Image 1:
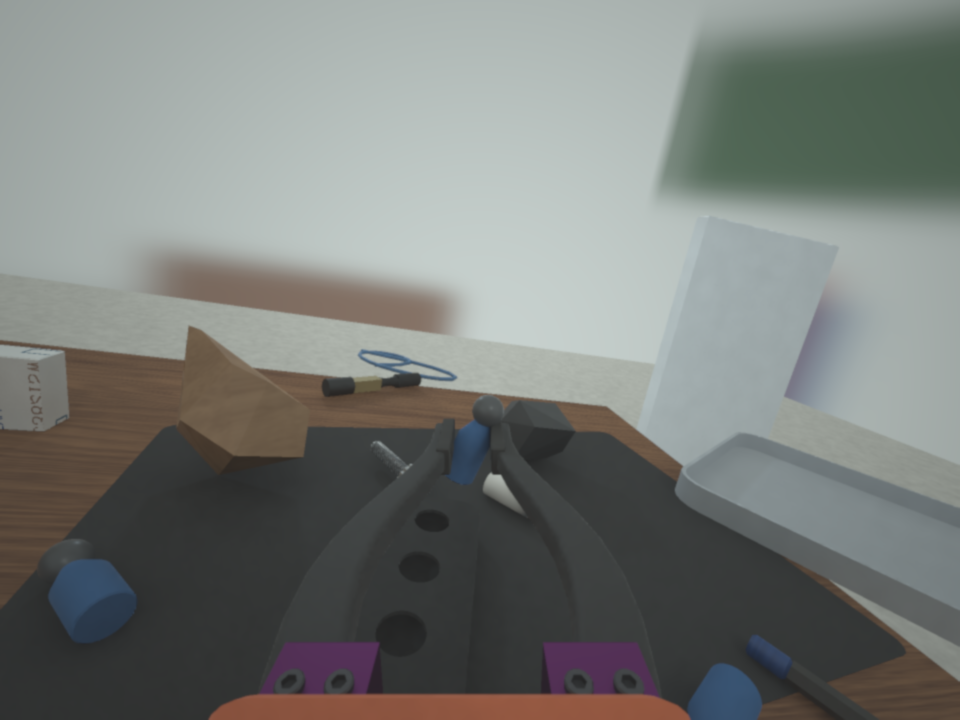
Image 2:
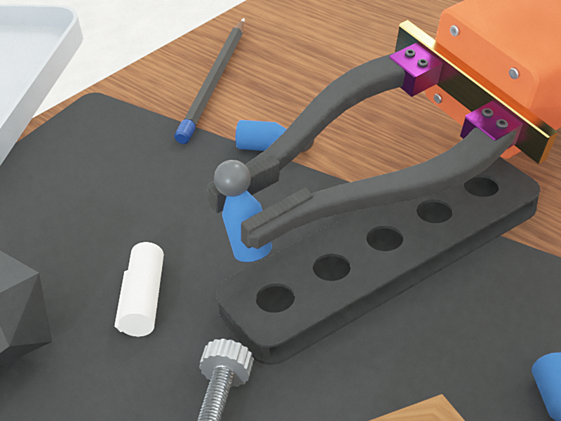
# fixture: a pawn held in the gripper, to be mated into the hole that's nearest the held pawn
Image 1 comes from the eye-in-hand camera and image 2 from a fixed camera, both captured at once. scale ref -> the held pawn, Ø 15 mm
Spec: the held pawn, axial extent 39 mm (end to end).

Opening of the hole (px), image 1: (432, 520)
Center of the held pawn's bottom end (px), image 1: (457, 474)
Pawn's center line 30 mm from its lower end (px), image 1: (485, 416)
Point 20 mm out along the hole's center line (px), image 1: (438, 480)
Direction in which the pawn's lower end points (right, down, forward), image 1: [-0.41, 0.89, 0.21]
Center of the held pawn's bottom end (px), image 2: (253, 251)
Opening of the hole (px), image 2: (275, 297)
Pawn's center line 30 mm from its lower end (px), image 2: (234, 184)
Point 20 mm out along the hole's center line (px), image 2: (271, 262)
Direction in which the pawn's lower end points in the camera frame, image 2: [0.22, 0.84, 0.49]
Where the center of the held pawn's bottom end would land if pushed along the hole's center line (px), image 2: (258, 291)
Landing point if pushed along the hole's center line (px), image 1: (449, 518)
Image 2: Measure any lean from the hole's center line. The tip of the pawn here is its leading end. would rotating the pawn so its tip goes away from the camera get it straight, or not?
yes
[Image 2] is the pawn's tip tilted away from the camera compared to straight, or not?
no
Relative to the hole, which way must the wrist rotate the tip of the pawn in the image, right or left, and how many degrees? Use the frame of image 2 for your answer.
Left, 8 degrees
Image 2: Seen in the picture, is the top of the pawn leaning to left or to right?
left
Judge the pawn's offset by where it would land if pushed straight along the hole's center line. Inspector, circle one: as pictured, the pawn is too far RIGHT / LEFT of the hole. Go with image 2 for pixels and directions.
Left
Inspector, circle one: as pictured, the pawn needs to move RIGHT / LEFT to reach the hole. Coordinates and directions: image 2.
Right
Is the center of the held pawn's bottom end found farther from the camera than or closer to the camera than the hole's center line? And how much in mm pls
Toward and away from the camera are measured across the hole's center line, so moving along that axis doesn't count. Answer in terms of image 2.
Farther, 4.8 mm
